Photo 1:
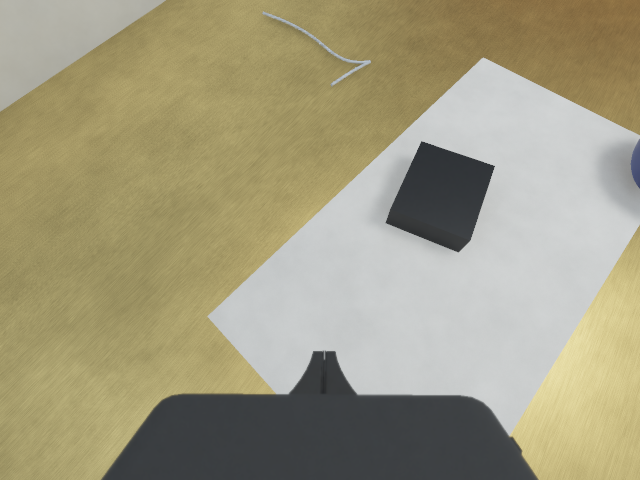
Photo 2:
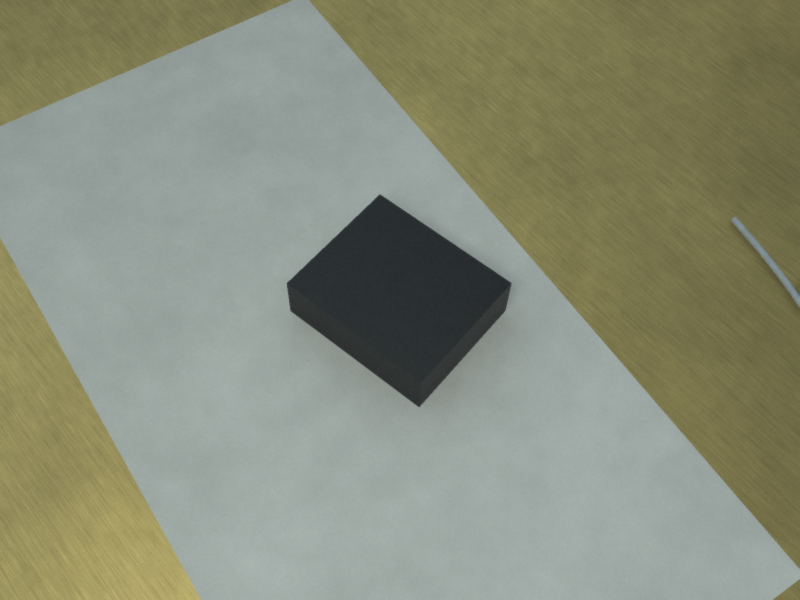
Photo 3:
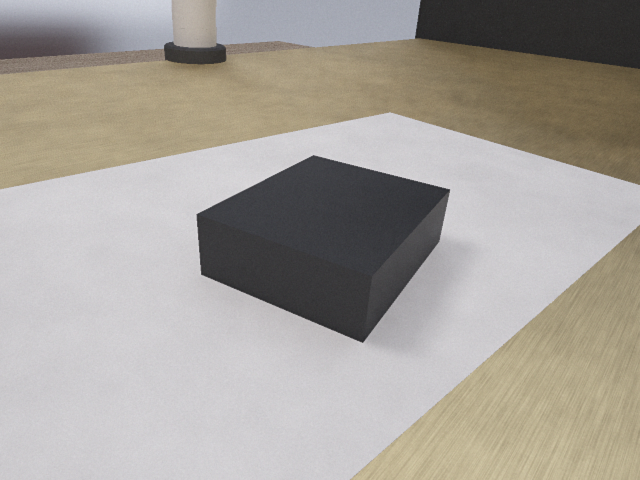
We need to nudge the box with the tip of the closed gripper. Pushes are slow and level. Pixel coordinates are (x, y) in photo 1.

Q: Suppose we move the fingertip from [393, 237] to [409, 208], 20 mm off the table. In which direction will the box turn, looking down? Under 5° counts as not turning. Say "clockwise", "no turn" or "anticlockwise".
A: clockwise
